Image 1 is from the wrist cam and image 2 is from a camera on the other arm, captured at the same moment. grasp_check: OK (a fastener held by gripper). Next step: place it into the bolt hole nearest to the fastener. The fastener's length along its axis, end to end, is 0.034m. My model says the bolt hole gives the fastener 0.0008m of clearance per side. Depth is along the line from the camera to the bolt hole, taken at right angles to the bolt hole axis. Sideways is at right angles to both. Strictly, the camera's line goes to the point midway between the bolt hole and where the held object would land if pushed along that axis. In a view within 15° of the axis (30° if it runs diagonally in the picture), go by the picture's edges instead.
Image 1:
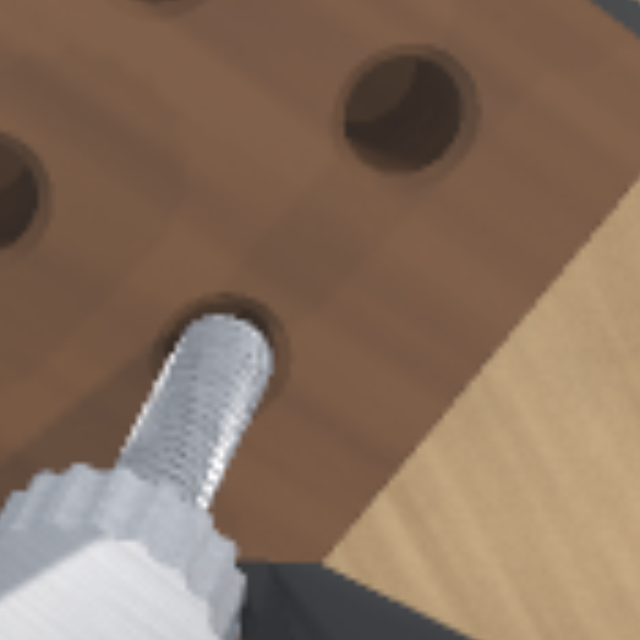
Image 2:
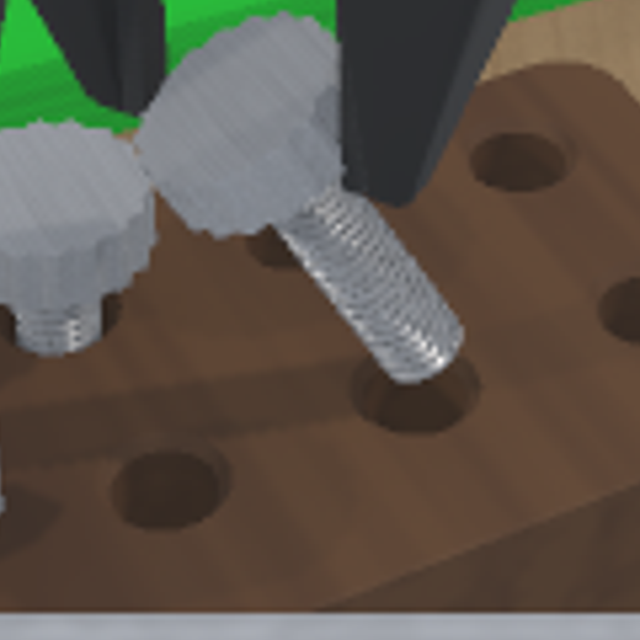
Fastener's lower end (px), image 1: [226, 353]
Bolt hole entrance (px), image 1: [221, 361]
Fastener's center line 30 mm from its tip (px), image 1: [109, 593]
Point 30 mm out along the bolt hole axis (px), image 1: [272, 510]
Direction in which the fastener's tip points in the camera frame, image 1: [0.37, -0.63, 0.68]
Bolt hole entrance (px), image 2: [414, 388]
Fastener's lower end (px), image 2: [424, 348]
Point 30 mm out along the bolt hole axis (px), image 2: [412, 122]
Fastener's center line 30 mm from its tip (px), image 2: [256, 128]
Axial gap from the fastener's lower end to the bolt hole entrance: 3.2 mm
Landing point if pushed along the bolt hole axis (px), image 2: [424, 375]
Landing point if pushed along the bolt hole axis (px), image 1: [222, 340]
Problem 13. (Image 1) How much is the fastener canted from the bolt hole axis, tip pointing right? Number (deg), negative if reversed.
26.7
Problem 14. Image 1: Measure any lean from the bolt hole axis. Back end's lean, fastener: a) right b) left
b
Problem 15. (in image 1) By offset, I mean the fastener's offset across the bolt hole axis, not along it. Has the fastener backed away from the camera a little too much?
No
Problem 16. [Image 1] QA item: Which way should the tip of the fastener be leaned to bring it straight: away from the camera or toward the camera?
The tip should be leaned 8.1° away from the camera.
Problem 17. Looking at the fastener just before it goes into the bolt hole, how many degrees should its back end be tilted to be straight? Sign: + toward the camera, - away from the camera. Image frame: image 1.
+8.1°
